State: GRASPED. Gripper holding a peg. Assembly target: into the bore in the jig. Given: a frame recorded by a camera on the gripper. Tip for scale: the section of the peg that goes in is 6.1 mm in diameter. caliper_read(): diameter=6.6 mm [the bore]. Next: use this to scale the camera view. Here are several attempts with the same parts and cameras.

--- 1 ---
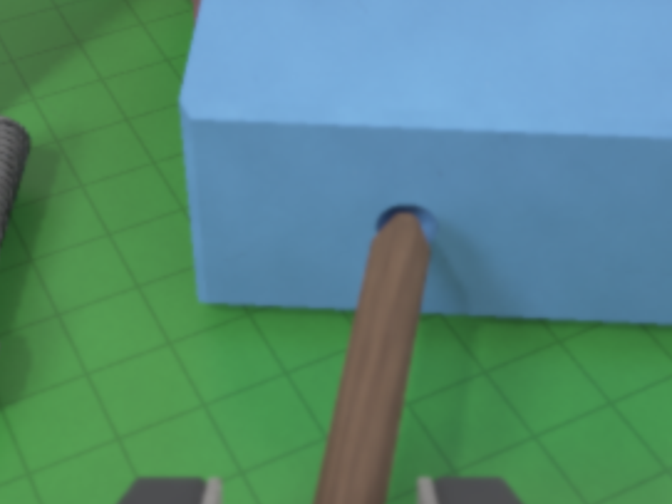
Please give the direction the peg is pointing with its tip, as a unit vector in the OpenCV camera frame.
[0.19, -0.72, 0.67]

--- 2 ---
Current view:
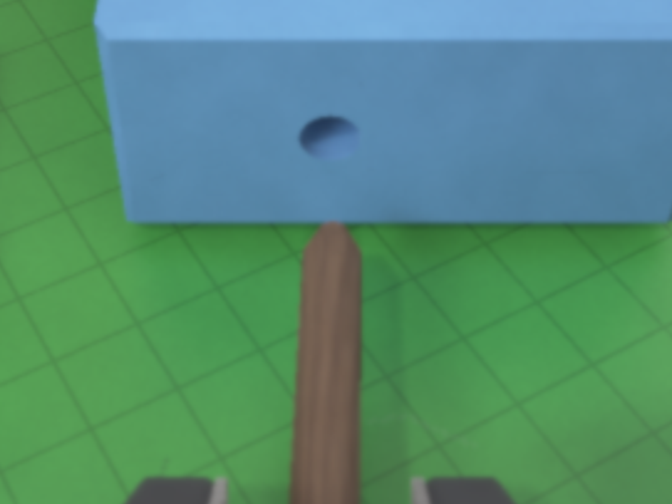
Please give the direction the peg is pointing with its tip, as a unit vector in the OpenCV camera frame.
[0.03, -0.69, 0.72]

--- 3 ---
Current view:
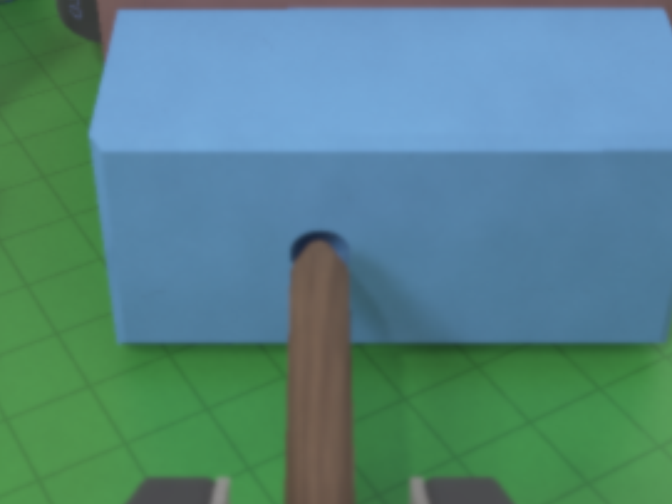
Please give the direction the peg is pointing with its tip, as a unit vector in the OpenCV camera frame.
[0.00, -0.63, 0.78]

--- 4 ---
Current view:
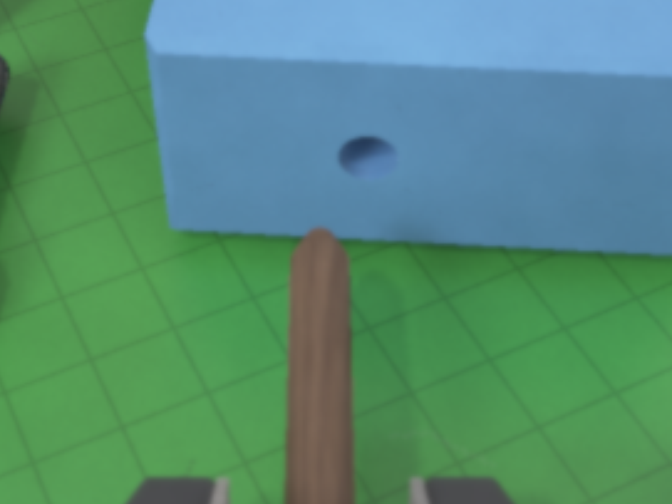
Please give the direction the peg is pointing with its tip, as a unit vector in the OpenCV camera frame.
[0.00, -0.67, 0.74]

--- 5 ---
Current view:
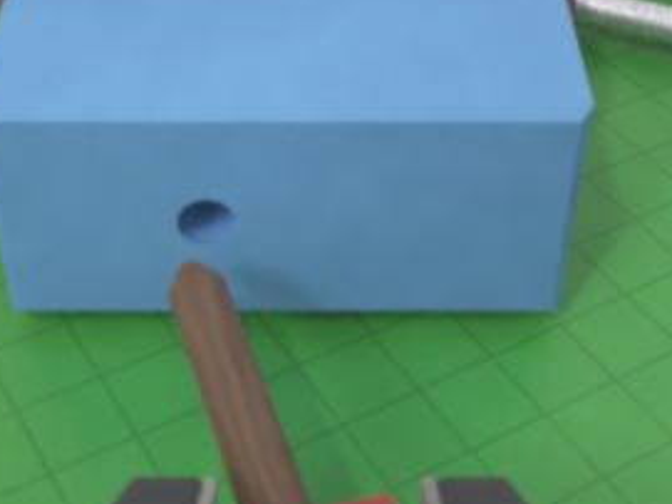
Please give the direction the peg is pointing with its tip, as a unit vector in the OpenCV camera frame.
[-0.29, -0.57, 0.77]
